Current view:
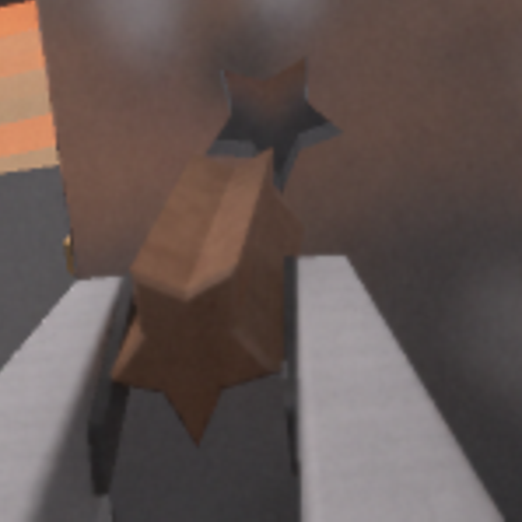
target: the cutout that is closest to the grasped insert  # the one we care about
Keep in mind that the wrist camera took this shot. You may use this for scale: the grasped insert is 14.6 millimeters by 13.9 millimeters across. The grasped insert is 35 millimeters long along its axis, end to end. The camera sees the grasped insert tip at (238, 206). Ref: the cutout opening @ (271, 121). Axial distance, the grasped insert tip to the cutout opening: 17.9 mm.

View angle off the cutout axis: 23 degrees
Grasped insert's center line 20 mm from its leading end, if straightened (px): (239, 313)
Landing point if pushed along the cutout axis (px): (237, 136)
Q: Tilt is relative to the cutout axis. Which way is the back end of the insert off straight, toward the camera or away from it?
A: Toward the camera, by 10°.
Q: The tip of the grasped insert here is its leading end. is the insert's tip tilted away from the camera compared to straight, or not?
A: yes
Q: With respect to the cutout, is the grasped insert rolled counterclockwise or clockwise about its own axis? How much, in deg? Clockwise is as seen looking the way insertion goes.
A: 2 degrees clockwise
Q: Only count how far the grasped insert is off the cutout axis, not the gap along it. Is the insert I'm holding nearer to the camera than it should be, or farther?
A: It's farther than it should be.
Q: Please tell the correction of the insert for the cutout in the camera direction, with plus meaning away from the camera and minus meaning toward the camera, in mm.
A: -1.7 mm
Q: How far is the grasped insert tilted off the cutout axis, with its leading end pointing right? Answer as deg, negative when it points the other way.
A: 7
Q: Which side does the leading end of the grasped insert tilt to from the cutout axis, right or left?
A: Right
